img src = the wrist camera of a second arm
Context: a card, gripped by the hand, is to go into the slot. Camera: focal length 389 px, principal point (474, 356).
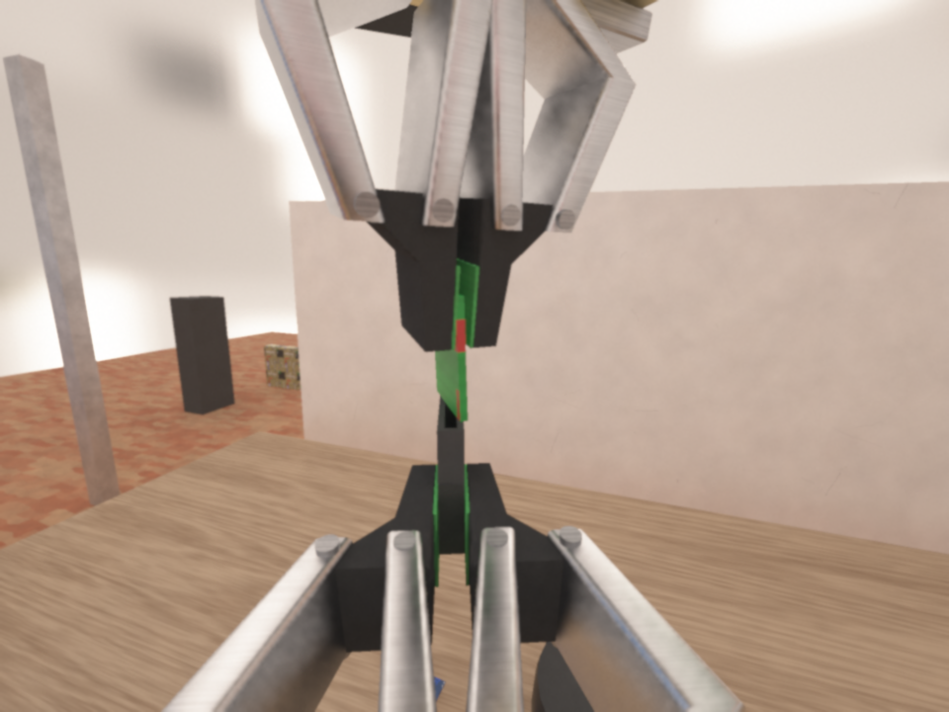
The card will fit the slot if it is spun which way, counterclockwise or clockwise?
clockwise

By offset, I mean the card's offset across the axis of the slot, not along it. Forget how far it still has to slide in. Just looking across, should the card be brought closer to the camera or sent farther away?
closer

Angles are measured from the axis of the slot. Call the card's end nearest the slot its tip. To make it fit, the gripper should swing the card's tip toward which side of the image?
Left

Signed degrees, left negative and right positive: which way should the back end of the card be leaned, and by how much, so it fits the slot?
+2°

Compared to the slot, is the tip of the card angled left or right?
Right.

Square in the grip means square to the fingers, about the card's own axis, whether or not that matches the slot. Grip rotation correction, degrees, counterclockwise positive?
+5°

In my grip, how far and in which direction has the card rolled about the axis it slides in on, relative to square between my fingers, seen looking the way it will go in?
5° clockwise

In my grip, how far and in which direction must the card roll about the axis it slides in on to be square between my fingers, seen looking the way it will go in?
5° counterclockwise

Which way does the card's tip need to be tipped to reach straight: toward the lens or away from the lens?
Toward the lens, by 4°.
